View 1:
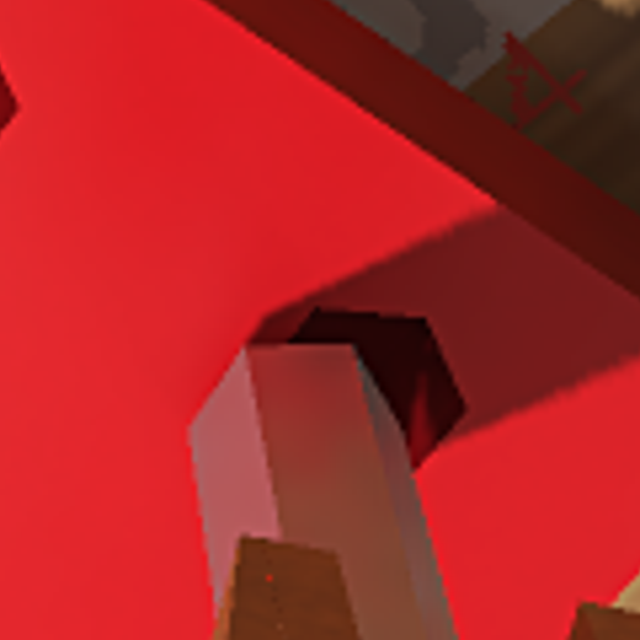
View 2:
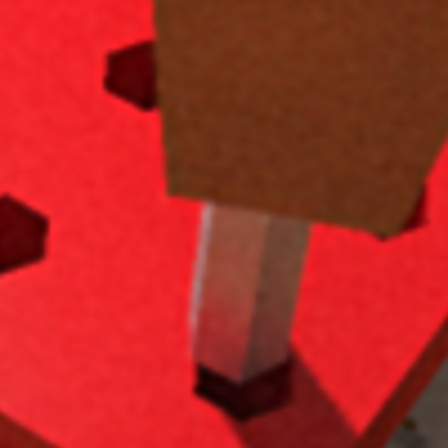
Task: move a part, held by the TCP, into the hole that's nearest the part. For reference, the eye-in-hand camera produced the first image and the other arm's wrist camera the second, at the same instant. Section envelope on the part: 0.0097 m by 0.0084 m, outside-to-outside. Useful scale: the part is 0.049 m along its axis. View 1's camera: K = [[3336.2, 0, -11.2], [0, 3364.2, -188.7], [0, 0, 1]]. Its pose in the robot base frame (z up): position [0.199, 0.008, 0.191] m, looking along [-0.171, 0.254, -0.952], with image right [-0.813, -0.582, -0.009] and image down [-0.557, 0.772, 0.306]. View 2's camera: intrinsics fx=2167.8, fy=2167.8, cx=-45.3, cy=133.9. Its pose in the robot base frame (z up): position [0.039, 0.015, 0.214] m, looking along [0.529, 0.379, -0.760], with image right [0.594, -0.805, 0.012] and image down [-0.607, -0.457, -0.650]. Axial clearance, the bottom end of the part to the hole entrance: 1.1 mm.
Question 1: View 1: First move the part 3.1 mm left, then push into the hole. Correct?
Not yet. That move goes the wrong way. Roll the part 5° clockwise, as seen from its tail end. Shift the part 3.1 mm right. Then push it straight in.
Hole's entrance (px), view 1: (358, 399)
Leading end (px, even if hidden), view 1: (293, 422)
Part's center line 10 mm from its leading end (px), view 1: (318, 539)
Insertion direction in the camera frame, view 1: [0.01, -0.31, 0.95]
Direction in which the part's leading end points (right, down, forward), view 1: [-0.02, -0.33, 0.95]
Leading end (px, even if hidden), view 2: (236, 340)
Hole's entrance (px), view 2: (243, 376)
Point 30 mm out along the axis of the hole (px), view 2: (286, 161)
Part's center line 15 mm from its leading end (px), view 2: (252, 242)
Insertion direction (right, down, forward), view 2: [-0.01, 0.65, 0.76]
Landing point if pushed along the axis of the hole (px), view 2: (235, 347)
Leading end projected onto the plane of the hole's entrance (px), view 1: (291, 410)

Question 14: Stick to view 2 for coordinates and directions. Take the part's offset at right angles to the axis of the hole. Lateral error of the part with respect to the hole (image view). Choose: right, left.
Left
